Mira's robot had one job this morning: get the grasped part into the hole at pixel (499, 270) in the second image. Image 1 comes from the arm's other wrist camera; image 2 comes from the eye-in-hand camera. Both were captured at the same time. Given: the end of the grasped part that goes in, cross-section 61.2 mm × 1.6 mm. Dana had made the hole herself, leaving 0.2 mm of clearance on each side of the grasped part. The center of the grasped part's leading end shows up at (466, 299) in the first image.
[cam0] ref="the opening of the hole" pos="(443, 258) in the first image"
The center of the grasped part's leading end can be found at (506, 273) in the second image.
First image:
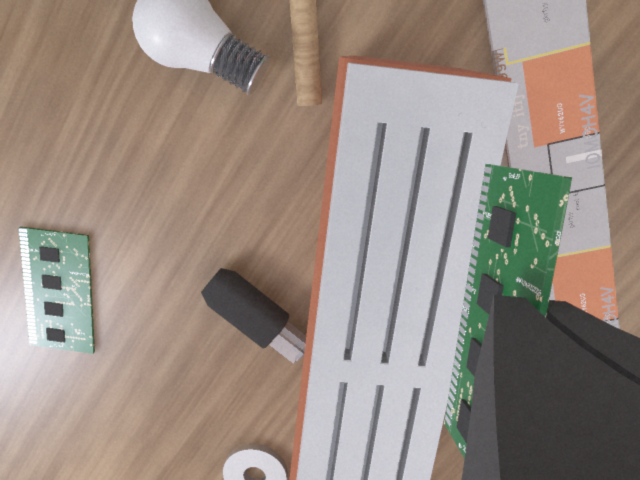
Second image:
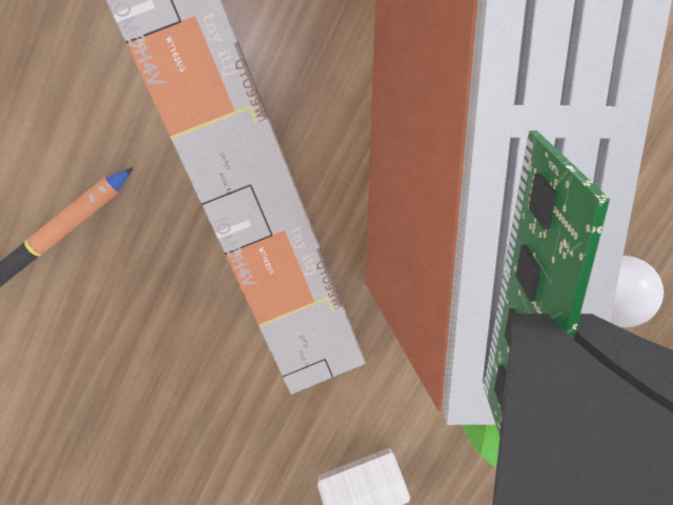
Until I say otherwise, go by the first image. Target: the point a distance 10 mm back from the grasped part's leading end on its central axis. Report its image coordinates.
(483, 314)

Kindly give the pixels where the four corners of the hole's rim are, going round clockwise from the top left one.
(463, 134), (472, 135), (426, 364), (418, 364)

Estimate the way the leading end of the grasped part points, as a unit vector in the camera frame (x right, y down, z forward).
[-0.08, -0.20, 0.98]

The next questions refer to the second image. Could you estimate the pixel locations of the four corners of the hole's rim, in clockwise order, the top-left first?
(510, 140), (519, 140), (490, 383), (482, 383)

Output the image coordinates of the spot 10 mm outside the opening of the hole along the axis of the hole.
(513, 287)

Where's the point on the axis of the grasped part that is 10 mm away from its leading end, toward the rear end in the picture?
(520, 299)

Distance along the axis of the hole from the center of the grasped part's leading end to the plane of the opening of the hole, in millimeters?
13 mm

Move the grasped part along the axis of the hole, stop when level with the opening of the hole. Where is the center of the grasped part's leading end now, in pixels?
(489, 252)

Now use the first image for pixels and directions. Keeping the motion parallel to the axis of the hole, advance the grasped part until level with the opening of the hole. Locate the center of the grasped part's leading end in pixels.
(451, 276)

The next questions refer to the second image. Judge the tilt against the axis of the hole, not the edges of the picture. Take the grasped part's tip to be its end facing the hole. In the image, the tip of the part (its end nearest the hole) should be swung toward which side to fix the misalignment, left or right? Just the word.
left

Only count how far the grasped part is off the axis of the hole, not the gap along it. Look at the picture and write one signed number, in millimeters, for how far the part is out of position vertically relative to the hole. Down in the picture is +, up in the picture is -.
-5 mm

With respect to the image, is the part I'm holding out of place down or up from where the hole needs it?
up

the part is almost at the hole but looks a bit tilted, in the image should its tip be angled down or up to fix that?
its tip should be angled down.

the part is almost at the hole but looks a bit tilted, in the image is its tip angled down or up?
its tip is angled up.

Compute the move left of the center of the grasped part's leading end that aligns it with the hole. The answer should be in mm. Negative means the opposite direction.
-3

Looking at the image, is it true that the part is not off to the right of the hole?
Yes

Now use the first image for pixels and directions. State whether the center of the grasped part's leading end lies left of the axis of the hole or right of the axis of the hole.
Right

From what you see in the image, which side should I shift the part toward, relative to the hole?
The left
